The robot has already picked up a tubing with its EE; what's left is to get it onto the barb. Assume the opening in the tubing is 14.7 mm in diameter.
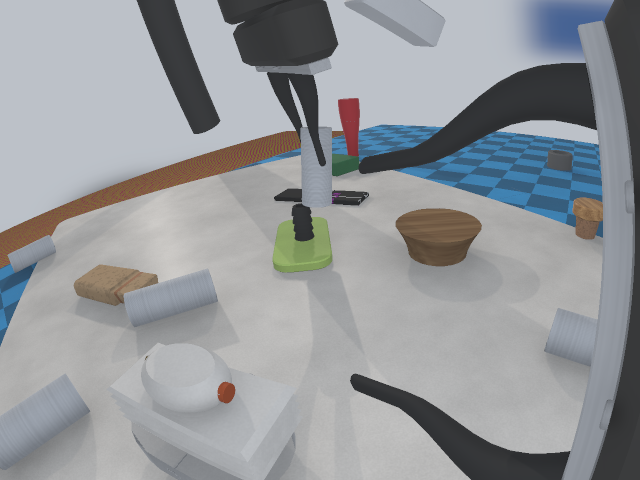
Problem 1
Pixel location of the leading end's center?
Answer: (316, 203)

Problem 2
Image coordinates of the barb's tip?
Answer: (300, 205)

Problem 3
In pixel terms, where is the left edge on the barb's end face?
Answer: (292, 206)

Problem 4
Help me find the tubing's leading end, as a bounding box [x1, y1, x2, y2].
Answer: [302, 199, 331, 207]

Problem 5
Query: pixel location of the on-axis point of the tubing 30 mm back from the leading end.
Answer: (316, 159)

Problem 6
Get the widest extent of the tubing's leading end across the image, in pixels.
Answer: 29 px

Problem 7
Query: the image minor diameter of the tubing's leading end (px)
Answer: 8 px

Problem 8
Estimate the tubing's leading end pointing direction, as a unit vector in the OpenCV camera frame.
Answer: [0.01, 0.92, 0.39]

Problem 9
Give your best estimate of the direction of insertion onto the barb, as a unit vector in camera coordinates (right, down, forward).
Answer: [0.11, 0.90, 0.43]

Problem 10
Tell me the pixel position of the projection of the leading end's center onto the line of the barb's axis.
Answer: (300, 203)

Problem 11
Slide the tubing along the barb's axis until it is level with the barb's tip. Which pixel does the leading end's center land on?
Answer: (317, 205)

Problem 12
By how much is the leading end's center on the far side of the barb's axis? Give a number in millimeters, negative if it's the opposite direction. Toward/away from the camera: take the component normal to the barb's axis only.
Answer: -4.5

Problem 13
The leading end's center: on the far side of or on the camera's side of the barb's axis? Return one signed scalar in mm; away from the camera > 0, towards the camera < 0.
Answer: -4.5

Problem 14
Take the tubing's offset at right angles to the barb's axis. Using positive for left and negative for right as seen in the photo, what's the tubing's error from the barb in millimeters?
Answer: -11.4 mm

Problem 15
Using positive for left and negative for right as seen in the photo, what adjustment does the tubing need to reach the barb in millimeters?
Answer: +11.4 mm

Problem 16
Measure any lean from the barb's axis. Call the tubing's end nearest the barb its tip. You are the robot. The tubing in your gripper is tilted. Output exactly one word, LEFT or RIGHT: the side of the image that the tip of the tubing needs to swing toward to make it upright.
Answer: RIGHT

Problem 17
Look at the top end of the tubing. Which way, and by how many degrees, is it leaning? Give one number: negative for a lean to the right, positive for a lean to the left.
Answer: -6°
